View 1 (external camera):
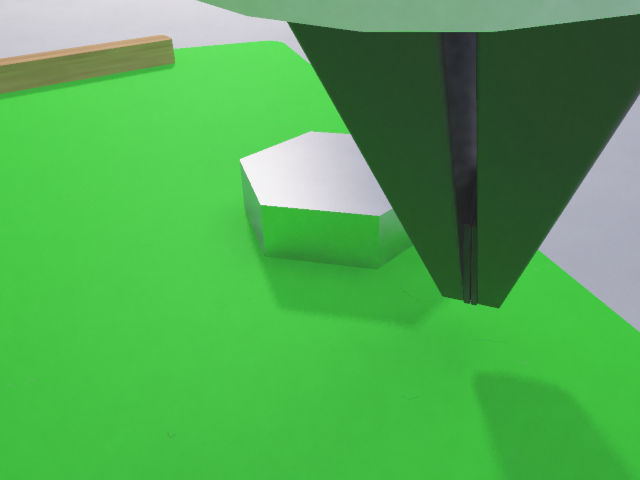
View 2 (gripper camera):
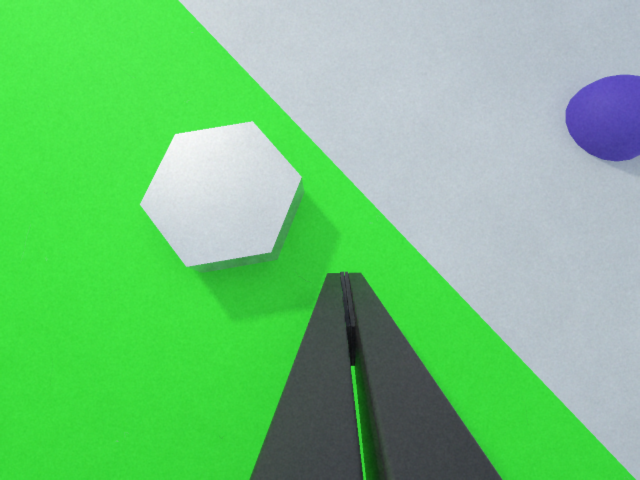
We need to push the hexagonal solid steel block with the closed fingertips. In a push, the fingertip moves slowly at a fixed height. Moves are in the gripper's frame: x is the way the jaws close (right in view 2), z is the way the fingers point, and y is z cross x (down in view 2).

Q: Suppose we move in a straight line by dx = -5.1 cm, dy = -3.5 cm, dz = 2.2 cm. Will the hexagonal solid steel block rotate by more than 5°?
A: No

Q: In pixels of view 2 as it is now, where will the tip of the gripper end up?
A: [232, 199]

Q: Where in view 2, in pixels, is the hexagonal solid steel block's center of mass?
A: [227, 197]

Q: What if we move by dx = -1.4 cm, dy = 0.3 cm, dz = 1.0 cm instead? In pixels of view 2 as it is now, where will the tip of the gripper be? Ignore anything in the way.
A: [313, 284]
